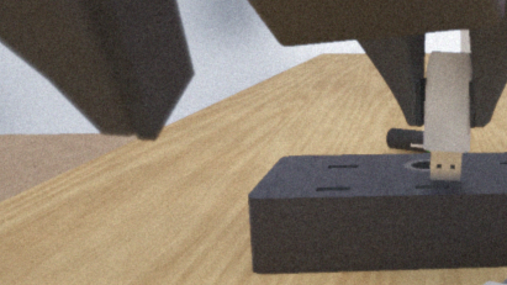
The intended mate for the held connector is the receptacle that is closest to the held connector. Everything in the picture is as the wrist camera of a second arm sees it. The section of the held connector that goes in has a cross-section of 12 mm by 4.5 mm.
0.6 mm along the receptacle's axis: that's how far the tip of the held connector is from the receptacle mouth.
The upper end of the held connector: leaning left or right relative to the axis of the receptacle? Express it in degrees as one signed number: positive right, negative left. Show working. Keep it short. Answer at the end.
Lower end at (445, 179)
30 mm back along its center line: (448, 102)
If it were straight, that would be at (444, 102)
The difference has a component of 4.0 px right
At about 2.64 px/mm, that's 4.0 / 2.64 = 1.5 mm
Its upper end leans asin(1.5 / 30) = 3° that way, so its lower end points left
=> +3
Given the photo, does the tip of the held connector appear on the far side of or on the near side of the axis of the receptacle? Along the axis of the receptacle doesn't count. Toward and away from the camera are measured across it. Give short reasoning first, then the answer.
Lower end at (445, 179), receptacle at (432, 186)
Gap along the axis ≈ 0.6 mm
Pushed straight in, it lands at (445, 181)
Its miss has a component of 5.5 px to the far side
Scale that way ≈ 0.67 px/mm
Offset = 5.5 / 0.67 = 8.2 mm
=> Far side
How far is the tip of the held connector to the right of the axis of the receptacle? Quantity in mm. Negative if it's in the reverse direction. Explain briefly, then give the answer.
Lower end at (445, 179), receptacle at (432, 186)
Gap along the axis ≈ 0.6 mm
Pushed straight in, it lands at (445, 181)
Its miss has a component of 13.3 px right
Scale that way ≈ 2.62 px/mm
Offset = 13.3 / 2.62 = 5.1 mm
=> +5.1
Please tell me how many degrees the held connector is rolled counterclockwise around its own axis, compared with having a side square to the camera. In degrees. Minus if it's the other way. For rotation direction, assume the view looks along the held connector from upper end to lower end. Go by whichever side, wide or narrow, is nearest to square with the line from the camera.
-1
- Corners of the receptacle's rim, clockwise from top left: (414, 185), (448, 184), (449, 188), (415, 189)
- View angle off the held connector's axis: 77°
